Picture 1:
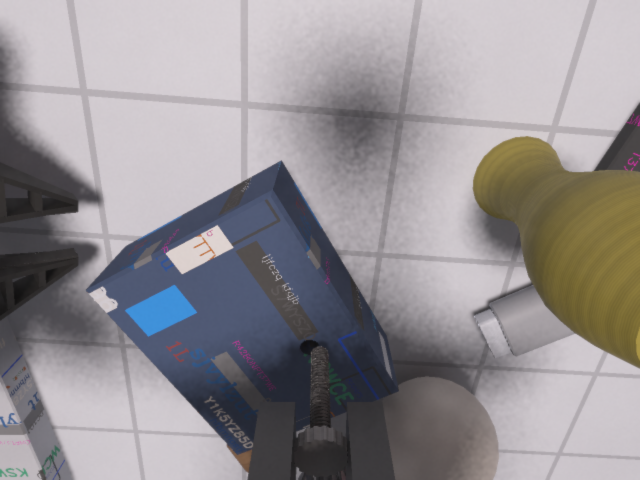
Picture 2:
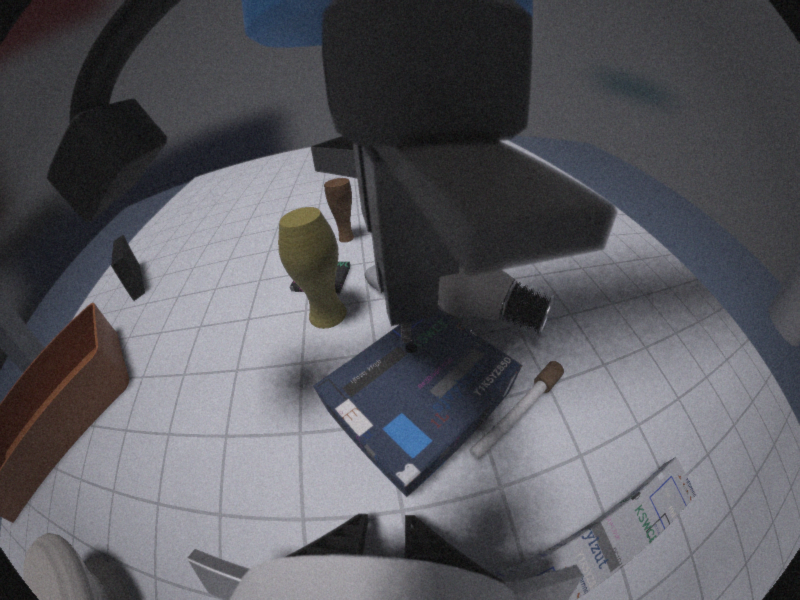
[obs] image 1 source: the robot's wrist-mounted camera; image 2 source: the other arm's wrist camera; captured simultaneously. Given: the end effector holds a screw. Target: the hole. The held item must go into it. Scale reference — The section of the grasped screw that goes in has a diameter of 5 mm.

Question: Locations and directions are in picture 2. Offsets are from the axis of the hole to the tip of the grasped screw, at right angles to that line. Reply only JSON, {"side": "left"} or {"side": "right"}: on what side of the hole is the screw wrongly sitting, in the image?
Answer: {"side": "left"}

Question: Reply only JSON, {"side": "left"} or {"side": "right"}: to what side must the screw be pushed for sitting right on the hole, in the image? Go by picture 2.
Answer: {"side": "right"}

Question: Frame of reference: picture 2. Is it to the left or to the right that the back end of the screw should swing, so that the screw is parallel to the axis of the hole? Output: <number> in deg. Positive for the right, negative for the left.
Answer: 0

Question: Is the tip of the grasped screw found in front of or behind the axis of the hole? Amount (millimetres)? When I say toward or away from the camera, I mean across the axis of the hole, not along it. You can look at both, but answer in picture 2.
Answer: 3 mm behind

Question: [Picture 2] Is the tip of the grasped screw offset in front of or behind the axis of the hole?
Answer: Behind
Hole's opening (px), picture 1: (309, 348)
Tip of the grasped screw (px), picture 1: (319, 352)
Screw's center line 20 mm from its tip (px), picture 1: (320, 409)
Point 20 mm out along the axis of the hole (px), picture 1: (307, 401)
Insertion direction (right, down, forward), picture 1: [0.00, -0.43, 0.90]
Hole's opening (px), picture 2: (411, 347)
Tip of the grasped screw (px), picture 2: (406, 339)
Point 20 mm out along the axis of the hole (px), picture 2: (410, 318)
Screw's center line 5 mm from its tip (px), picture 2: (406, 332)
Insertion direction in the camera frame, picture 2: [0.05, 0.73, 0.68]
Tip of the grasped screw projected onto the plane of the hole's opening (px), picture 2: (406, 343)
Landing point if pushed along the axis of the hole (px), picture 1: (319, 344)

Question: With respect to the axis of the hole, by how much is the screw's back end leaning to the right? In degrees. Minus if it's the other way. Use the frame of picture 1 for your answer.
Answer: 0
